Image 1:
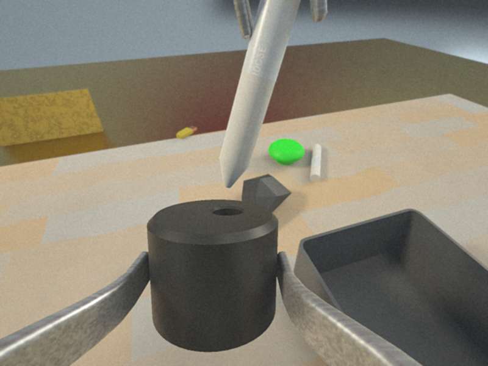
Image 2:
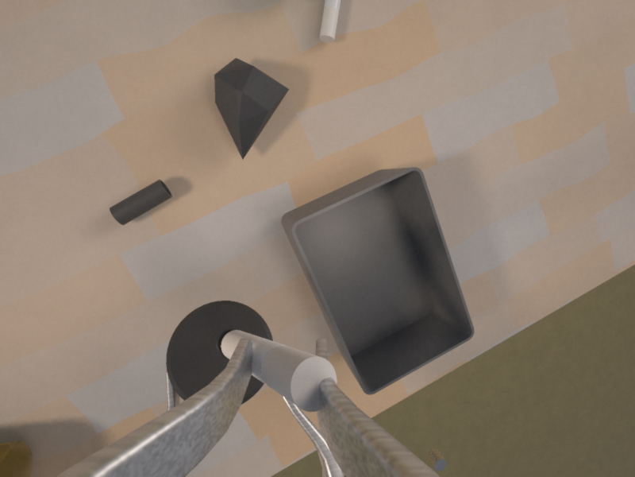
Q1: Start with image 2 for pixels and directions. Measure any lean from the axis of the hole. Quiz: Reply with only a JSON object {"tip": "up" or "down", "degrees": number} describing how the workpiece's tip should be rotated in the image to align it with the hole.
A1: {"tip": "down", "degrees": 9}
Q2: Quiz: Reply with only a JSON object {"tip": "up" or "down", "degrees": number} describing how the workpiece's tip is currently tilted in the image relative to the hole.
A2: {"tip": "up", "degrees": 9}
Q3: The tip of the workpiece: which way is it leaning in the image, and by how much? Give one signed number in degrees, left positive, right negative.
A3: 18°
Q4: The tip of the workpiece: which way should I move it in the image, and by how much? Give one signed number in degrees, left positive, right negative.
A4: -18°
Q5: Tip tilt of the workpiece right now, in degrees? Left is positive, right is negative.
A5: +18°
